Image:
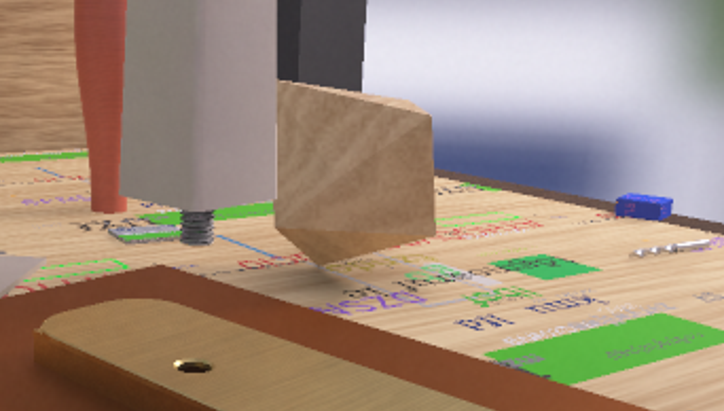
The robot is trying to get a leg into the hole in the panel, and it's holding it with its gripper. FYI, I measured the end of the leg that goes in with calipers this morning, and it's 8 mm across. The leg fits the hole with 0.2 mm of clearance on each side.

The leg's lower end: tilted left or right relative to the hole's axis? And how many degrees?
0°
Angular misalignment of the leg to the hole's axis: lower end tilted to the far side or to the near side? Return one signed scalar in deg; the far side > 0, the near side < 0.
0
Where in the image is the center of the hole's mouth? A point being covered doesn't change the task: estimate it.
[194, 365]
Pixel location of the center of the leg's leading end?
[196, 242]
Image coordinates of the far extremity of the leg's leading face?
[196, 239]
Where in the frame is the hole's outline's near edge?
[194, 372]
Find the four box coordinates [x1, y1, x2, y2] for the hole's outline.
[176, 359, 212, 372]
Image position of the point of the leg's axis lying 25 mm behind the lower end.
[199, 132]
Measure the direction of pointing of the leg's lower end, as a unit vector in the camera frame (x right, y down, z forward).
[-0.02, 0.98, 0.21]
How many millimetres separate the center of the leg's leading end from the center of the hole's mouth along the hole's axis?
29 mm
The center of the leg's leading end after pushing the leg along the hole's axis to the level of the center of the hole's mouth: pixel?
[194, 365]
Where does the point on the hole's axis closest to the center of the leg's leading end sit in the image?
[196, 242]
